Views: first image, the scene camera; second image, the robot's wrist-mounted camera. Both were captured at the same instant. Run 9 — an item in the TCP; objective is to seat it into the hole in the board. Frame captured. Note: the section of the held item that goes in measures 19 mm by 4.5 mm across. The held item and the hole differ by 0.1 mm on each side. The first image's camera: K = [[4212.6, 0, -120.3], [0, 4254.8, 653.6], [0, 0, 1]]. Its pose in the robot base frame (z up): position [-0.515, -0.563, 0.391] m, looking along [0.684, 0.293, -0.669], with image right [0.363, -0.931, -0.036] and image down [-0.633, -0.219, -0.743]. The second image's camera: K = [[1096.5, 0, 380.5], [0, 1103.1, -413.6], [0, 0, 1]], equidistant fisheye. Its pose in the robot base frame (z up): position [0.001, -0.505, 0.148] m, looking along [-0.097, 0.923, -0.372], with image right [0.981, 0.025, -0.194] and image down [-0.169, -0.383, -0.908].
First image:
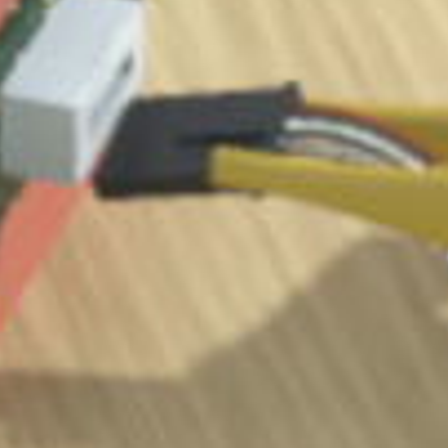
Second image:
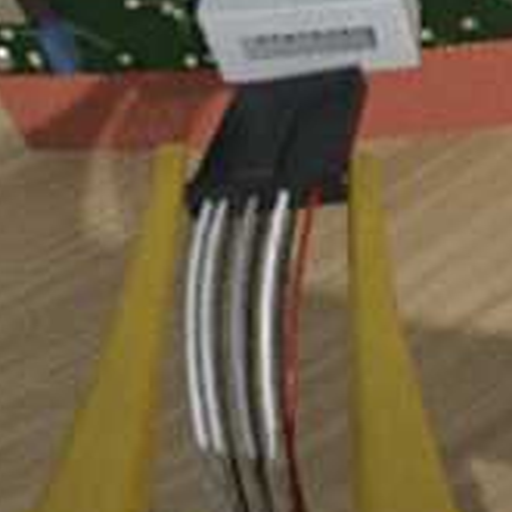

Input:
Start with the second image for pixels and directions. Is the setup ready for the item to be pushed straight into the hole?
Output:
Not yet. Swing the item's back end 7° right and 16° away from the camera, pivoting on its leading end. Roll it 7° clockwise, as seen from its back end. Shift the item 8 mm toward the camera. Then guide it straight in.
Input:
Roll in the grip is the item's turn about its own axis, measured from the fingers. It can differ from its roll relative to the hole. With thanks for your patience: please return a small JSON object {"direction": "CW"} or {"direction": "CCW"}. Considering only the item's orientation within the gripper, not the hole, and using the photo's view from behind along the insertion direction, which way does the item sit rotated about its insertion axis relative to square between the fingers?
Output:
{"direction": "CCW"}
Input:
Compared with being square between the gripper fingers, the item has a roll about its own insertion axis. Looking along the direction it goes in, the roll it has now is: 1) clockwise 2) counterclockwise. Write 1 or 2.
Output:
2
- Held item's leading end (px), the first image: (113,149)
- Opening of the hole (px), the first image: (110,94)
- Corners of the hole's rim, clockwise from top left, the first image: (133,45), (133,72), (88,144), (88,117)
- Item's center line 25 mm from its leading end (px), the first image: (268,139)
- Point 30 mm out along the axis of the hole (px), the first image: (308,134)
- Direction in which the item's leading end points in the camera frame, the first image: [-0.86, -0.01, 0.51]
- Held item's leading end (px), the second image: (302,87)
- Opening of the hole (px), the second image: (308,44)
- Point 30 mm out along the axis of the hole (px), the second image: (286,218)
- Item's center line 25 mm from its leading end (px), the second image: (264,188)
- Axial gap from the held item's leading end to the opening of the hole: 1 mm
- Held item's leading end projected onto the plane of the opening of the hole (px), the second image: (302,80)
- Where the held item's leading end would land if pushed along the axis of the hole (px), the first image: (104,147)
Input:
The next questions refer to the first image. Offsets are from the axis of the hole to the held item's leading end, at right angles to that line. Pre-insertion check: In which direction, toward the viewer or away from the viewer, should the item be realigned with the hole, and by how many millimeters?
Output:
Toward the viewer, 2 mm
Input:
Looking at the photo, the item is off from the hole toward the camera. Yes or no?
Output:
No
